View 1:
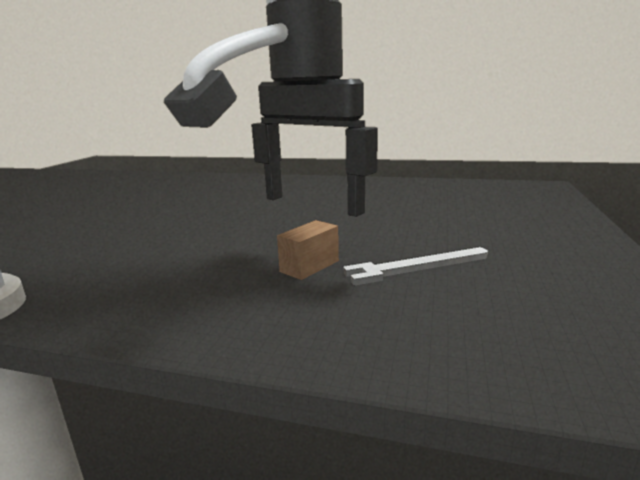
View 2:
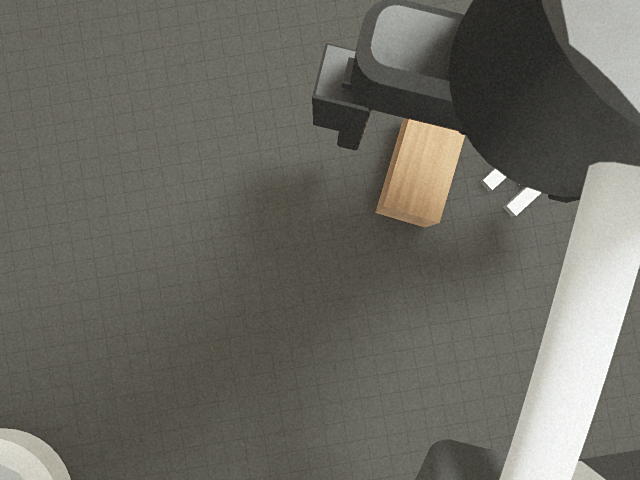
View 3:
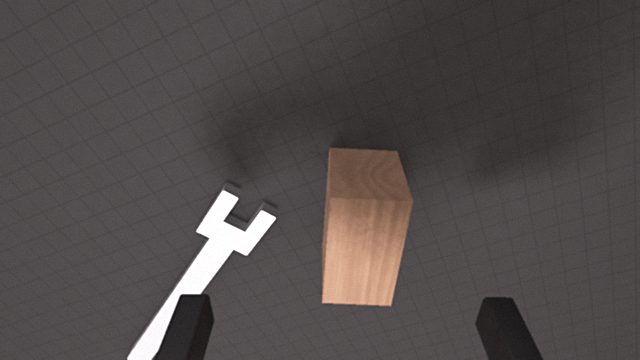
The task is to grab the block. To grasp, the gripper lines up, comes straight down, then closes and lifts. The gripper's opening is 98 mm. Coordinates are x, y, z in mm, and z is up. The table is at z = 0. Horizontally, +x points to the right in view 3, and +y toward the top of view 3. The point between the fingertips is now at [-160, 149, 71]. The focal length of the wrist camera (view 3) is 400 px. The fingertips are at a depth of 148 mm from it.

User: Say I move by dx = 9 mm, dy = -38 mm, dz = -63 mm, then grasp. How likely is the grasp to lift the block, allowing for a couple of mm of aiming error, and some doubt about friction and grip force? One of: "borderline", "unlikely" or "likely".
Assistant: borderline

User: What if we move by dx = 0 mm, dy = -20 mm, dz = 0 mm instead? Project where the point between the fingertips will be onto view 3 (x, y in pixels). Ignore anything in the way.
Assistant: [343, 341]

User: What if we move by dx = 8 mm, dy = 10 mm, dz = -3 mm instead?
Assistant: [368, 281]

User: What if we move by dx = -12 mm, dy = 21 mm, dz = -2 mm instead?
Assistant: [310, 263]

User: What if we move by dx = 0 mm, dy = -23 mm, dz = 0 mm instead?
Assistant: [343, 347]
